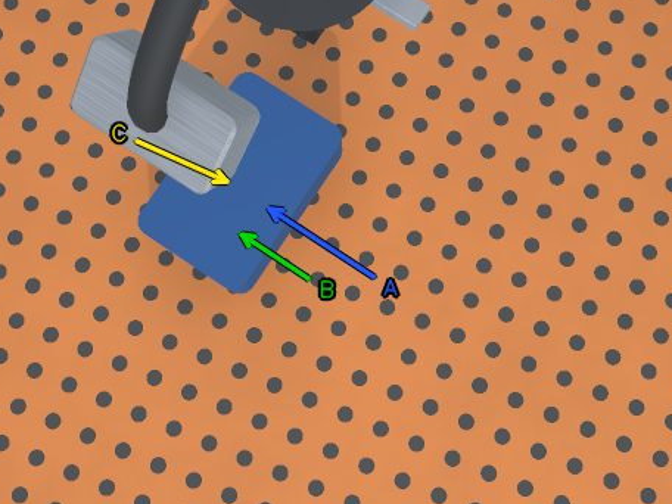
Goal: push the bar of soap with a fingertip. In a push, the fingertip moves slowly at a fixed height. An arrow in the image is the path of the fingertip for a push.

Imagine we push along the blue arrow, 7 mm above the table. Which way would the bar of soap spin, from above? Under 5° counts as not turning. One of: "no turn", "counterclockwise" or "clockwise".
no turn
